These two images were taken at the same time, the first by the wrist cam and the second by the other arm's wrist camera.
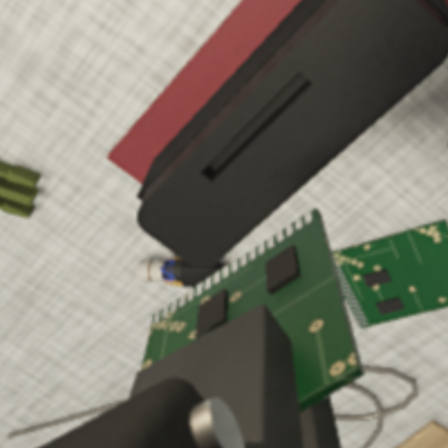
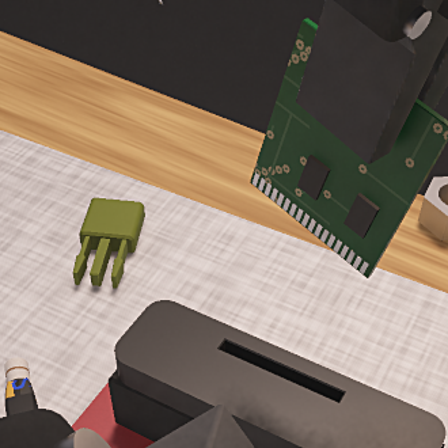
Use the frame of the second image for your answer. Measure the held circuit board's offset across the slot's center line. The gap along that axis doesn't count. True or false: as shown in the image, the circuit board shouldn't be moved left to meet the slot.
False
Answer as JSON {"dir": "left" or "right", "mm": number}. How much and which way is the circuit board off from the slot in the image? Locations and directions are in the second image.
{"dir": "right", "mm": 3.4}
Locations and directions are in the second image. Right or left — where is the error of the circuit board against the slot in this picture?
Right
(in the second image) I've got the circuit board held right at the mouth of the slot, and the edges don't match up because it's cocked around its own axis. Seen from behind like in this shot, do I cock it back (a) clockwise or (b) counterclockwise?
b
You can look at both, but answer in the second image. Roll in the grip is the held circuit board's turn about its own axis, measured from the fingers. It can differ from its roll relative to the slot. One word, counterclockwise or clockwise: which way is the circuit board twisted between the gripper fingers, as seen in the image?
counterclockwise
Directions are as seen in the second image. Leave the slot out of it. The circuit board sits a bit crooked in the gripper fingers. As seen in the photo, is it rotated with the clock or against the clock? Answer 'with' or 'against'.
against
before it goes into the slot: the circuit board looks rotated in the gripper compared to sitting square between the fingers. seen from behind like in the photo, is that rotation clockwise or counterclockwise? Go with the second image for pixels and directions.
counterclockwise
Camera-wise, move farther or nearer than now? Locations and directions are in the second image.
Farther
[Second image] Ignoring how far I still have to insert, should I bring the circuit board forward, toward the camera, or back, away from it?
I should bring it back.
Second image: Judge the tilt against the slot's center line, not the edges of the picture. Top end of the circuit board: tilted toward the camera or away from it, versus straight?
Toward
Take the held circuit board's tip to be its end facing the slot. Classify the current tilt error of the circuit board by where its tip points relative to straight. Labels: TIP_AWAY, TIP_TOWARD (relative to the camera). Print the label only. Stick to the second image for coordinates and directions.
TIP_AWAY
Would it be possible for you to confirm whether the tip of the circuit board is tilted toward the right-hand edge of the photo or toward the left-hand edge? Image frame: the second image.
It is tilted toward the left-hand edge.
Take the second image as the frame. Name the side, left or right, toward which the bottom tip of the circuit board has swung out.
left
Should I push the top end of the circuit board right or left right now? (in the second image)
Left
